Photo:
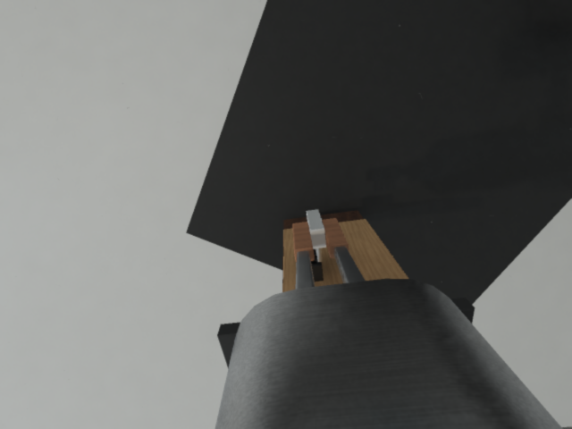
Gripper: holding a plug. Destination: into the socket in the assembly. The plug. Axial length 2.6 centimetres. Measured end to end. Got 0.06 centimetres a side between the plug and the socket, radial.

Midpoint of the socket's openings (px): (312, 253)
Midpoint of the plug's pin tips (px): (318, 251)
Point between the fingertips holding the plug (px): (314, 226)
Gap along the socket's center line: 4 mm
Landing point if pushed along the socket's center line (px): (318, 256)

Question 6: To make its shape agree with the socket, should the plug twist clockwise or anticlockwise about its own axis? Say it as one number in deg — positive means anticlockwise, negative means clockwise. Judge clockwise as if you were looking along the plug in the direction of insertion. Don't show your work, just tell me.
0

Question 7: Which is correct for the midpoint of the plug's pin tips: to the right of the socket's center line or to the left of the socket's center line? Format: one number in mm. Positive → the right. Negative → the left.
4

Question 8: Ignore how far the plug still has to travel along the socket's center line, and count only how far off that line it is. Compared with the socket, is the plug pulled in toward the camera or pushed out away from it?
Pulled in
